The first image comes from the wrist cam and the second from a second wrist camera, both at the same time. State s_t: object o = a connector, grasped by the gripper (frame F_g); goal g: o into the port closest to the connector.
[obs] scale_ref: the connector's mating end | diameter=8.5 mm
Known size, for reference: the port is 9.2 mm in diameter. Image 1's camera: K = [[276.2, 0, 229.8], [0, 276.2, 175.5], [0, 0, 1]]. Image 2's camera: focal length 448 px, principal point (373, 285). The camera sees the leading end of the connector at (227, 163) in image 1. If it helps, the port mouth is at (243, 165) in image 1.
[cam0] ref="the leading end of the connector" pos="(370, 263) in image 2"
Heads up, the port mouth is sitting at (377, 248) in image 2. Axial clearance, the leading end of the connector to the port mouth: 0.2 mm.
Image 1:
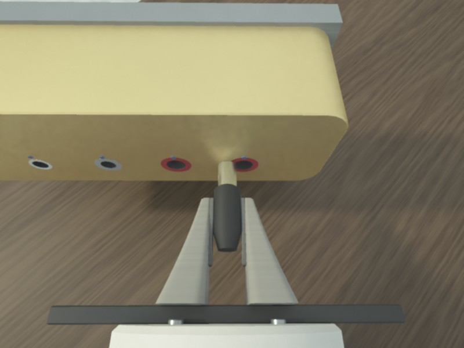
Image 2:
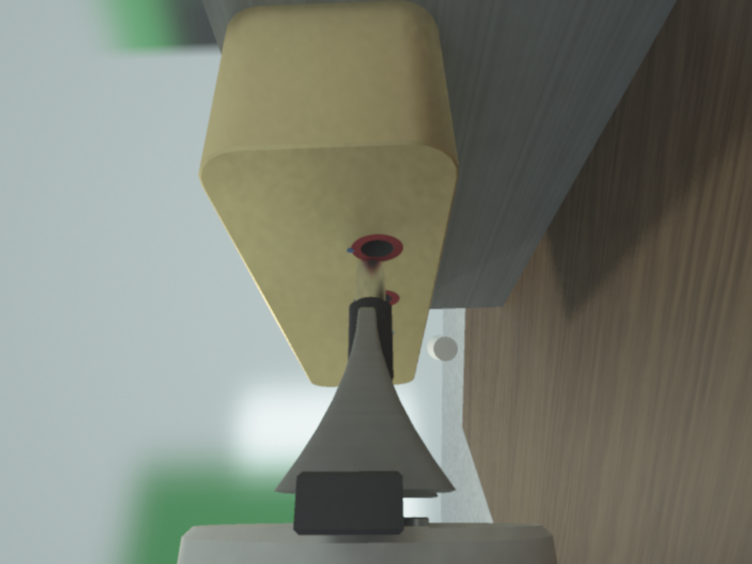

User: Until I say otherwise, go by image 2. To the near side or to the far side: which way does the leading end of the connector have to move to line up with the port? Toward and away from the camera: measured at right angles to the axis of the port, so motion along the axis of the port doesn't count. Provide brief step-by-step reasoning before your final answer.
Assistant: Image 2: tip at (370, 263), port at (377, 248)
Image 1: tip at (227, 163), port at (243, 165)
Let g be the gap along the axis, d the offset away from image 2's camera, and s the offset to the right in image 2
s ≈ -2.0 mm
In image 2 it looks 4.3 mm out along the axis: 0.85 g + 0.53 d + 0.01 s = 4.3
In image 1 it looks -7.6 mm across the axis (right is positive): -1.0 d - 0.07 s = -7.6
Solving: g = 0.3 mm, d = 7.7 mm
=> near side
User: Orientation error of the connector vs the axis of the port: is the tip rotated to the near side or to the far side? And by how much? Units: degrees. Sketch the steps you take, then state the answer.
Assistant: Tip at (370, 263)
10 mm back along its center line: (370, 294)
If it were straight, that would be at (371, 294)
The difference has a component of 0.0 px to the near side
At about 1.56 px/mm, that's 0.0 / 1.56 = 0.0 mm
Its rear end leans asin(0.0 / 10) = 0° that way
=> 0°
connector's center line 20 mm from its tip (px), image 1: (227, 202)
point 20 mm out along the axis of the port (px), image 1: (244, 204)
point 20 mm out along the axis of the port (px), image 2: (379, 315)
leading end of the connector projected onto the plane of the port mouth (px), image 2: (370, 263)
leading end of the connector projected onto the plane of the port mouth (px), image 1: (227, 162)
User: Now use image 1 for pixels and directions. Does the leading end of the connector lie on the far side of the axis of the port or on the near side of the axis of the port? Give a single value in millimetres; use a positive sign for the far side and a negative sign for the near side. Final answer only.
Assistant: -2.3
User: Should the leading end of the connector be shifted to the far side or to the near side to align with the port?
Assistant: far side
